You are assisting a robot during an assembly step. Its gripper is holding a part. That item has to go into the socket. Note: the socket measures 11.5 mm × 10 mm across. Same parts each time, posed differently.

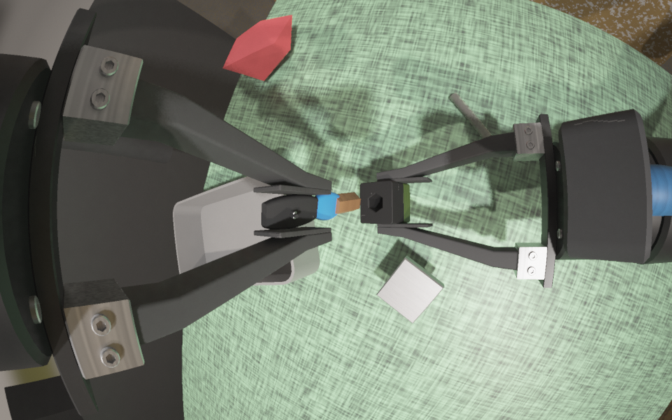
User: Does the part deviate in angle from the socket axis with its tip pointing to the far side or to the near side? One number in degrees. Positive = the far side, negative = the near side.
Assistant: -1

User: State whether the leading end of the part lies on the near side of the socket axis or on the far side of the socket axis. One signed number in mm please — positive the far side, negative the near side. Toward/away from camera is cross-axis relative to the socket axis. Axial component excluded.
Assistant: -1.8

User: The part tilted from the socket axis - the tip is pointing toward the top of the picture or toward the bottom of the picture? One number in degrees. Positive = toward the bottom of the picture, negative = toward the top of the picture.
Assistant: -7

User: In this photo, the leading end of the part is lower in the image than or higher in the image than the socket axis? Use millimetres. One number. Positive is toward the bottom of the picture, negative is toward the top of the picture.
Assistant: -0.2

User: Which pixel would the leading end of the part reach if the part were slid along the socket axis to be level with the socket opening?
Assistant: (377, 202)

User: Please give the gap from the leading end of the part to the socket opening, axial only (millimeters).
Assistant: 23.4 mm

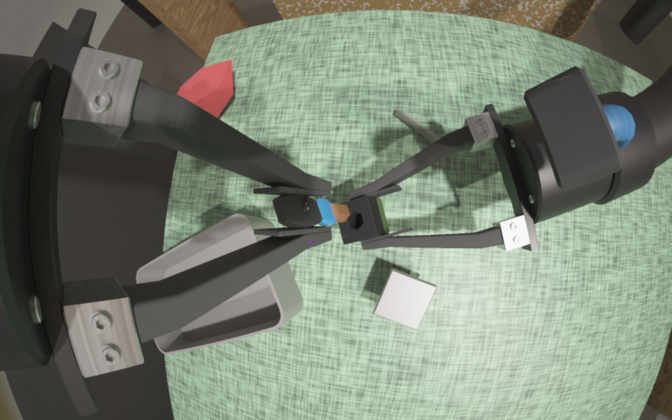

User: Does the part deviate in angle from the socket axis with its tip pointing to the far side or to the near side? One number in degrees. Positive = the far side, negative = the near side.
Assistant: +5

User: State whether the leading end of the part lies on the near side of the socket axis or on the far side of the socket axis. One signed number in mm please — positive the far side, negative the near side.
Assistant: -1.3

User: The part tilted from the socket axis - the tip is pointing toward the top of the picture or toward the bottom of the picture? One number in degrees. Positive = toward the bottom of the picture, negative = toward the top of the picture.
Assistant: +1

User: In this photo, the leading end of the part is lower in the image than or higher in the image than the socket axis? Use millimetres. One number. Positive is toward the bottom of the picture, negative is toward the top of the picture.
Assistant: -4.7

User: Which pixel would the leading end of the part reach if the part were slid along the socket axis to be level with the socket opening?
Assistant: (356, 213)

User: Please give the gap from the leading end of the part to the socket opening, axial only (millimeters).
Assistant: 18.8 mm

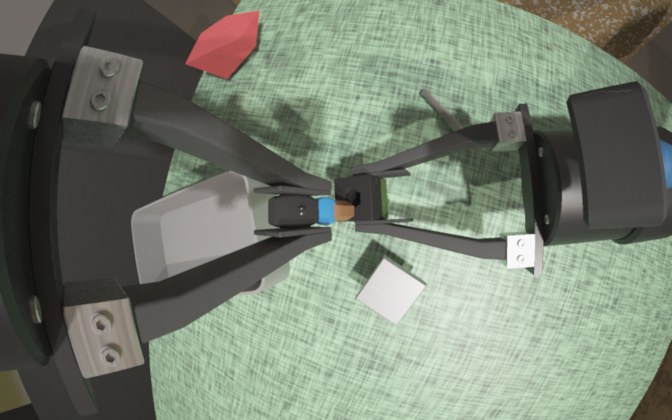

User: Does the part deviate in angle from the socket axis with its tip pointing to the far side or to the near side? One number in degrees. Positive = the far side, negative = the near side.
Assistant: 0

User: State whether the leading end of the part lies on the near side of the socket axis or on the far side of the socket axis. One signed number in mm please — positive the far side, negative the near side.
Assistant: -0.8

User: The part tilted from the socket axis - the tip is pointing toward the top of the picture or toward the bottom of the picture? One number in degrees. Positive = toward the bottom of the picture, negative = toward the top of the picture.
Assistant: 0

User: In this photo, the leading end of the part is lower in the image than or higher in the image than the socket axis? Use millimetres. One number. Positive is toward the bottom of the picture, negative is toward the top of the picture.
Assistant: +6.9

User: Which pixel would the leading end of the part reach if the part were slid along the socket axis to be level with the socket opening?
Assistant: (352, 210)

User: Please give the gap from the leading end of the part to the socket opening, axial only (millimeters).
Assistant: 6.6 mm

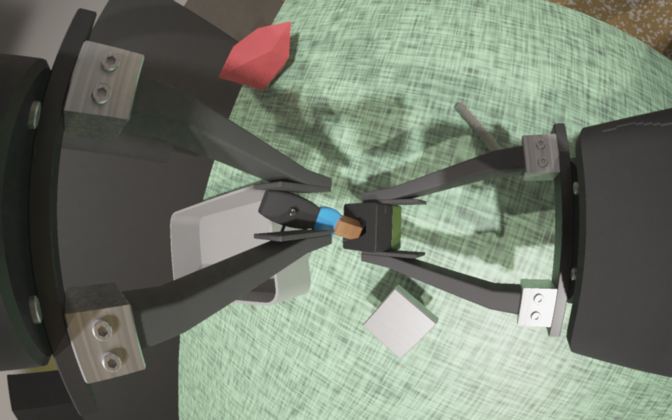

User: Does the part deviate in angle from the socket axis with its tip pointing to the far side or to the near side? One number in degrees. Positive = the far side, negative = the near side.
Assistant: 0

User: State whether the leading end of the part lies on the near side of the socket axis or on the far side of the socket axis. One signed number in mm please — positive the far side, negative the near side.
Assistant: +0.1

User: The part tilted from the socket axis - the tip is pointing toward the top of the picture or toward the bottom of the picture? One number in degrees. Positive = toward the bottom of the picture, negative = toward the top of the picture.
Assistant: +12

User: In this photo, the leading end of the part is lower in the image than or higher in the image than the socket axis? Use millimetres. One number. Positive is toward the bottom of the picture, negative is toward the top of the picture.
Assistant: +1.7

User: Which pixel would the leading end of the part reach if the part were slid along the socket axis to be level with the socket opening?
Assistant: (358, 230)

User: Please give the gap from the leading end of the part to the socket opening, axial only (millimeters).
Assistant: 2.6 mm

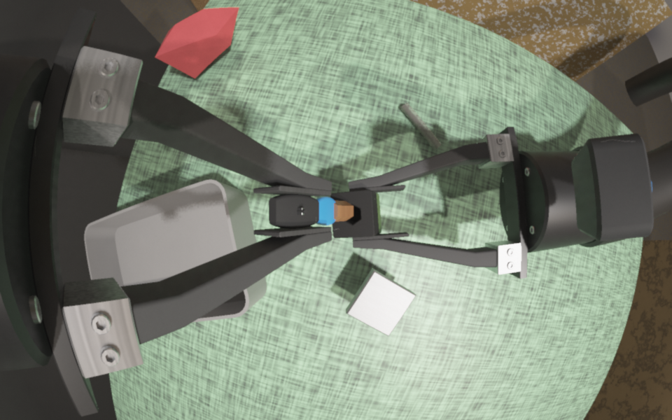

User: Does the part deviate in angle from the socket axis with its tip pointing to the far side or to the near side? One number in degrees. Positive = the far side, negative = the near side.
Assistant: -13

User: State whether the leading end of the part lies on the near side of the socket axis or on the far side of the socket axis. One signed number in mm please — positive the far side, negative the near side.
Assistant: +2.2

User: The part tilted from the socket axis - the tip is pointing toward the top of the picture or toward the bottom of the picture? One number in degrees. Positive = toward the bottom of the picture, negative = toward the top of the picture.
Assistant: -1

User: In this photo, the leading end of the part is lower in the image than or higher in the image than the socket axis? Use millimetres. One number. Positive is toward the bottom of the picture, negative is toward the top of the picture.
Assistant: -1.8

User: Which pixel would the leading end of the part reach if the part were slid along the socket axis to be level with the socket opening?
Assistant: (347, 211)

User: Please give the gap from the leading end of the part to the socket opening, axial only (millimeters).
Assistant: 2.9 mm

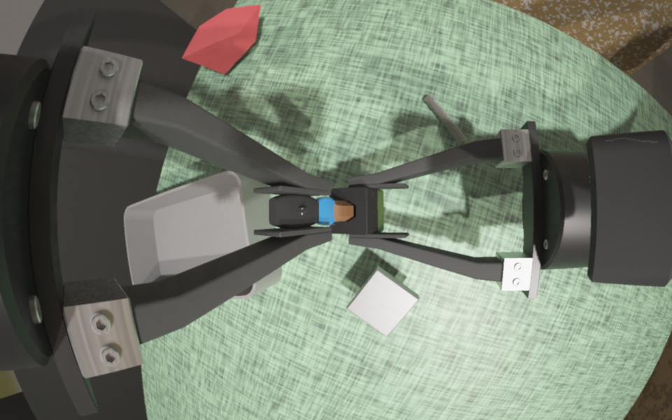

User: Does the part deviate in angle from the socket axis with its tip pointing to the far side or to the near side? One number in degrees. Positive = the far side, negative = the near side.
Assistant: 0

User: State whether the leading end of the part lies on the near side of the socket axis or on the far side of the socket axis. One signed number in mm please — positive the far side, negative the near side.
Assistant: 0.0

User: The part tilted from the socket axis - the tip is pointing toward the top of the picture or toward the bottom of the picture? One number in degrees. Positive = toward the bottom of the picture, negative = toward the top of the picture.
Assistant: 0

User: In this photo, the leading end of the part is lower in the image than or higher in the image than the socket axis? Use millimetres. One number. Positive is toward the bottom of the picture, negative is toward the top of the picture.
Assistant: 0.0

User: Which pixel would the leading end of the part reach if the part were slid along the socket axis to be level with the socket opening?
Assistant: (347, 211)

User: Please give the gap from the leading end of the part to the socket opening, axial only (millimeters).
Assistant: 1.0 mm

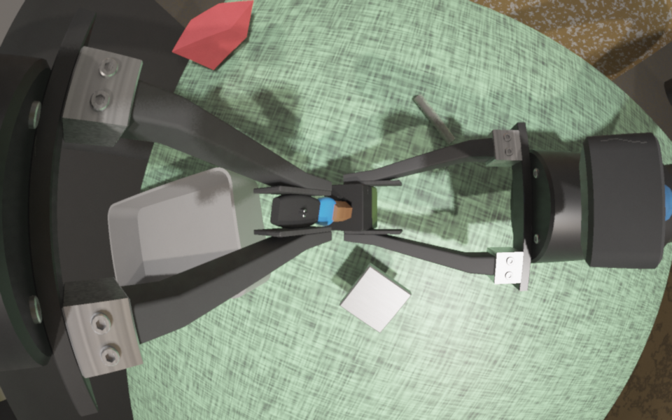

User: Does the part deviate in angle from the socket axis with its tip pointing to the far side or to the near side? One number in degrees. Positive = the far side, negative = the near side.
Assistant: -2

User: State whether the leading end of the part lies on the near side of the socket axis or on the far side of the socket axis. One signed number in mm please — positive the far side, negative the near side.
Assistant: -1.3

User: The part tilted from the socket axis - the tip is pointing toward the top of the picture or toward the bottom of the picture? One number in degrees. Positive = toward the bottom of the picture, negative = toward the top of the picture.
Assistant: 0

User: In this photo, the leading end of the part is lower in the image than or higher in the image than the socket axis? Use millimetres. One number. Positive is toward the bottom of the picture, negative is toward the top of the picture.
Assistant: +2.1

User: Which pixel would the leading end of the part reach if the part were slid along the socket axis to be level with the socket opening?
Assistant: (344, 211)

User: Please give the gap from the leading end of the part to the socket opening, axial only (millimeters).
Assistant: 0.3 mm
